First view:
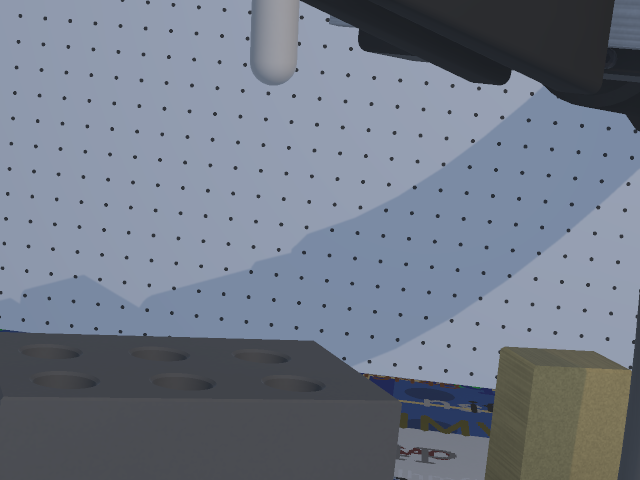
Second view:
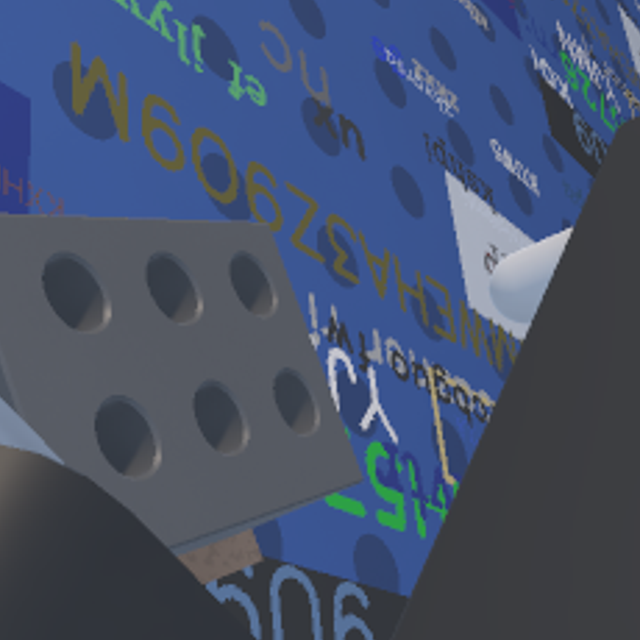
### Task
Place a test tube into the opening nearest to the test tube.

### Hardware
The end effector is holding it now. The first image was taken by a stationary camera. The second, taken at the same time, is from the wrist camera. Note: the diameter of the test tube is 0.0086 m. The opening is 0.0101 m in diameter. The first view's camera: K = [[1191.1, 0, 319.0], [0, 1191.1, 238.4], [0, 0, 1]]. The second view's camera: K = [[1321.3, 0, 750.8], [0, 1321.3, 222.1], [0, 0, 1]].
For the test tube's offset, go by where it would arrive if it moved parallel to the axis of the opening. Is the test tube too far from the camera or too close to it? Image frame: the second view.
Too far from the camera, by 1.9 mm.
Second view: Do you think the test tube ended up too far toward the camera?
No
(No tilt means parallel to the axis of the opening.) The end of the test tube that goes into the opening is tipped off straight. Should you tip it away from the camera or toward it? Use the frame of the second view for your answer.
away
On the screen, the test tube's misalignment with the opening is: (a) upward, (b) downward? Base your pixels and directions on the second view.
(b) downward
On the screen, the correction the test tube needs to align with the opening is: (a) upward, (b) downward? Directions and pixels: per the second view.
(a) upward
